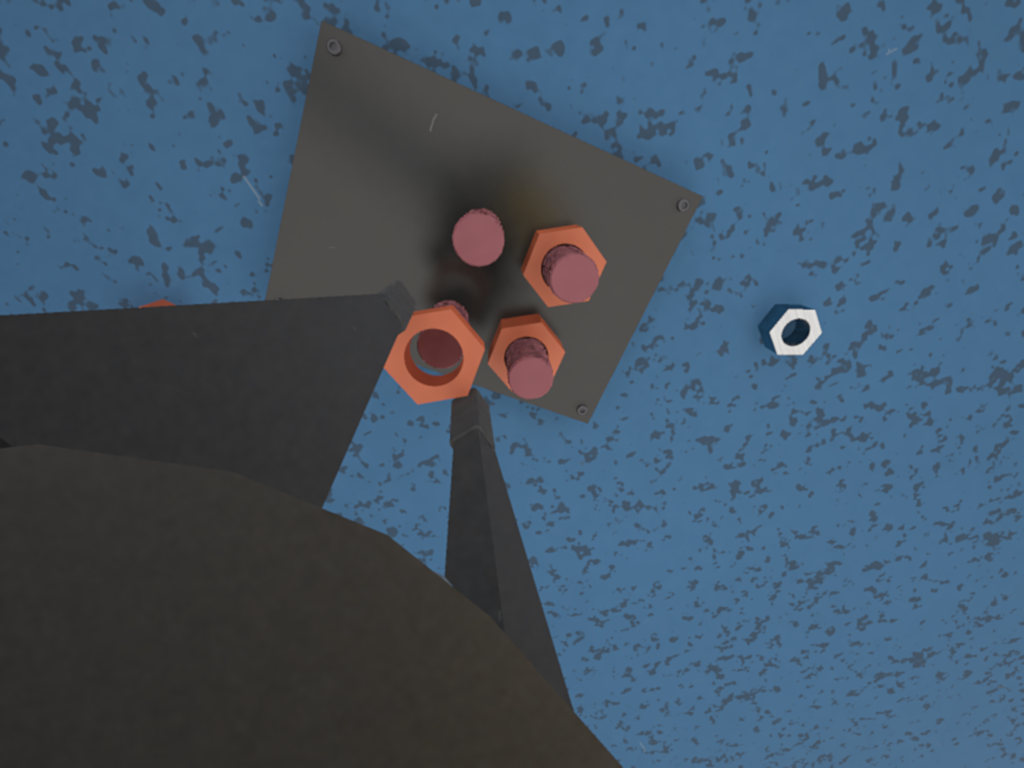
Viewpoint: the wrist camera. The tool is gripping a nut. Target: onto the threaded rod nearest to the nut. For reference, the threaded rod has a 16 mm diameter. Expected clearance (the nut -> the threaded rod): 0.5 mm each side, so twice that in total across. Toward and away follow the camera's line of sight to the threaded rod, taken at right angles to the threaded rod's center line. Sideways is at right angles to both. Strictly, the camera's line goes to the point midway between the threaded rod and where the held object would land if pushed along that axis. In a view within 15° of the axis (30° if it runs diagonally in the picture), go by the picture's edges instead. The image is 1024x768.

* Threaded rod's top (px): x=440, y=347
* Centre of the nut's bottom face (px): x=437, y=349
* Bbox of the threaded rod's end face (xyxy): [418, 325, 462, 367]
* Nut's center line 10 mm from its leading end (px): x=434, y=355
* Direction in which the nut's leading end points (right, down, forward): [-0.08, -0.25, 0.96]
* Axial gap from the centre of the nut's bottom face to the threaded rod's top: 4.6 mm
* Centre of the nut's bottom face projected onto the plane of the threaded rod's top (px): x=438, y=344
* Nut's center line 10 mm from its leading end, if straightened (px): x=433, y=360
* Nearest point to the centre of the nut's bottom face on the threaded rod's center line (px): x=439, y=351
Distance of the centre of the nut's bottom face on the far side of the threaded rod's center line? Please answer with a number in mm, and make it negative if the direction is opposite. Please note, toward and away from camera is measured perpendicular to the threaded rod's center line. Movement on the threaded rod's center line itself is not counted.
-0.5
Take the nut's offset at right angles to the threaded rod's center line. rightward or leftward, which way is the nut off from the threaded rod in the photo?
leftward
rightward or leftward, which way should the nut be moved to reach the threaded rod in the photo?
rightward
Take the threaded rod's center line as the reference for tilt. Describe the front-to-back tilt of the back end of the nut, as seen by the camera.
Leaning toward the camera
